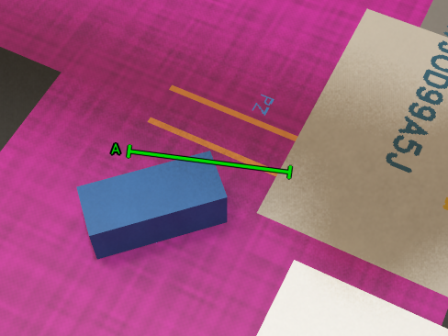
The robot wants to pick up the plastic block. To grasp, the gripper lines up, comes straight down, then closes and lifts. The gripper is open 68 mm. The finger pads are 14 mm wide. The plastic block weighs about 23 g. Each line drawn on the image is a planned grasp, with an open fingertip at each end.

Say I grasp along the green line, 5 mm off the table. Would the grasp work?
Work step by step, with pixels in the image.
Open fingertips: (129, 151) and (289, 172)
Way in: clear.
The fingers overlap it by 16 mm from their tips.
They meet a corner or a slope.
That's too steep for friction to hold.
Answer: No
